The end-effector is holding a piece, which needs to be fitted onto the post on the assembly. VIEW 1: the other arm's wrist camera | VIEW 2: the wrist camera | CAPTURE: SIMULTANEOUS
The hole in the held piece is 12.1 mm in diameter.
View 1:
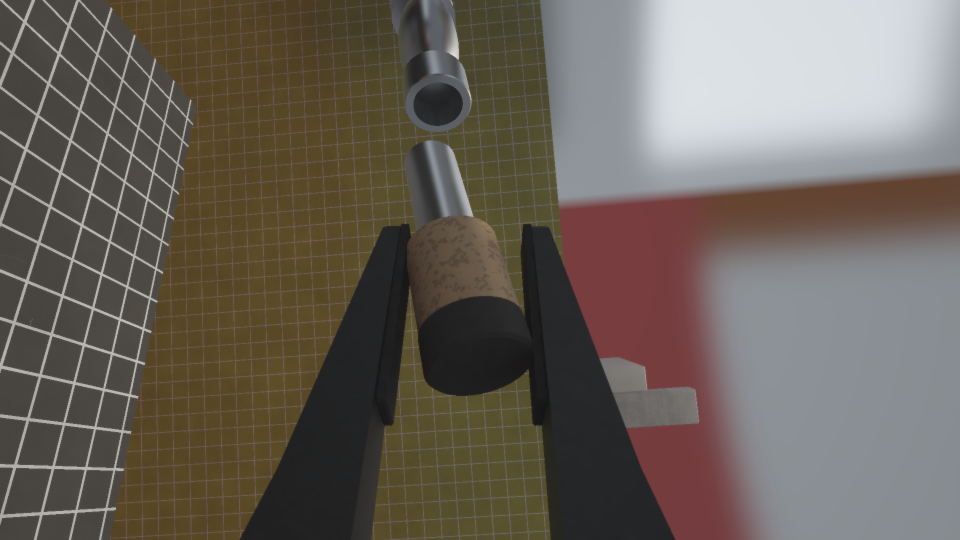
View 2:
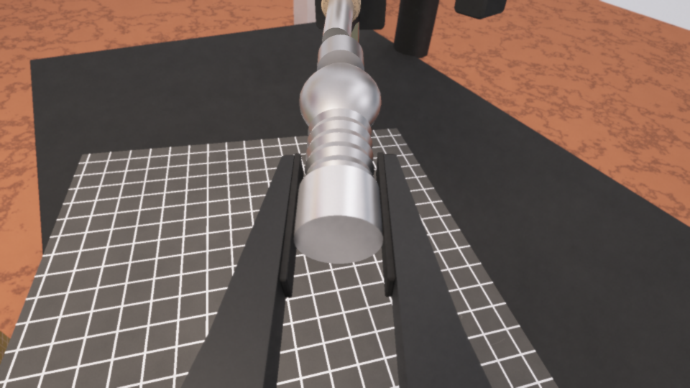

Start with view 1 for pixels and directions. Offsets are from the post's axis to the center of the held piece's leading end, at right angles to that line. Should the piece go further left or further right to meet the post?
left
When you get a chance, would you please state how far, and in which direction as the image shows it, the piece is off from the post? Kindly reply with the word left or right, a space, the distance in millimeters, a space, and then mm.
right 5.4 mm
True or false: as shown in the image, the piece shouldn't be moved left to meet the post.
False
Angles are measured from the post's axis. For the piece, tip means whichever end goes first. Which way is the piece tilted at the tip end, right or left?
Left
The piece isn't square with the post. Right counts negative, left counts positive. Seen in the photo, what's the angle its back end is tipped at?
-4°
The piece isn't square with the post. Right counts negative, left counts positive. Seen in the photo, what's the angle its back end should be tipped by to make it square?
4°
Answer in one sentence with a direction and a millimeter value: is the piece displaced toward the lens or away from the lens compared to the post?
It is displaced 2.3 mm toward the lens.
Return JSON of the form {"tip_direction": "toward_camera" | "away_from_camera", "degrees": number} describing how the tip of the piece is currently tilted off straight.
{"tip_direction": "away_from_camera", "degrees": 3}
